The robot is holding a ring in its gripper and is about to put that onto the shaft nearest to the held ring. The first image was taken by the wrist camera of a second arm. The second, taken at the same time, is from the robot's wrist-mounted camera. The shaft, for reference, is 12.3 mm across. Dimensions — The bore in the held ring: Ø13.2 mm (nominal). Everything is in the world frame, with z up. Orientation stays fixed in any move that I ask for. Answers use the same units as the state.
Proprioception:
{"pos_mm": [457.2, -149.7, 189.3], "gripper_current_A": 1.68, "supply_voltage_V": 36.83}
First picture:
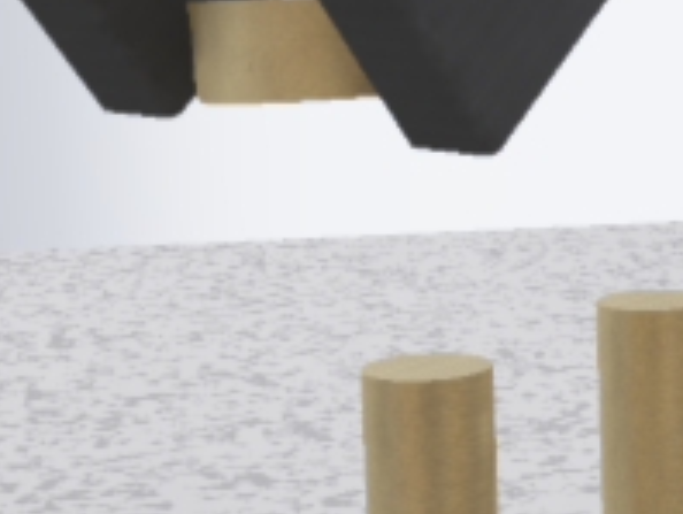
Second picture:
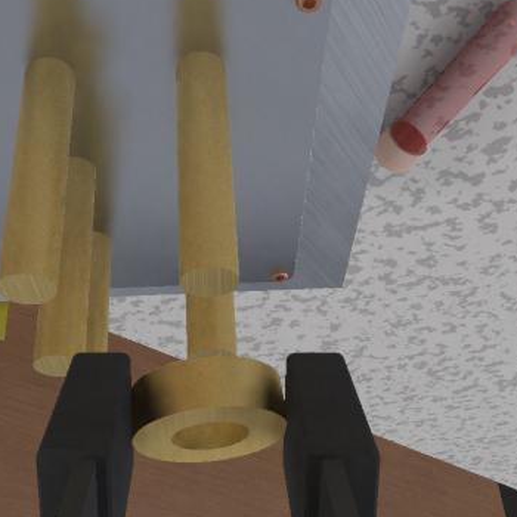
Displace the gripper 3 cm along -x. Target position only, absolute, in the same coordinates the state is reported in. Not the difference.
[427.2, -149.7, 189.3]
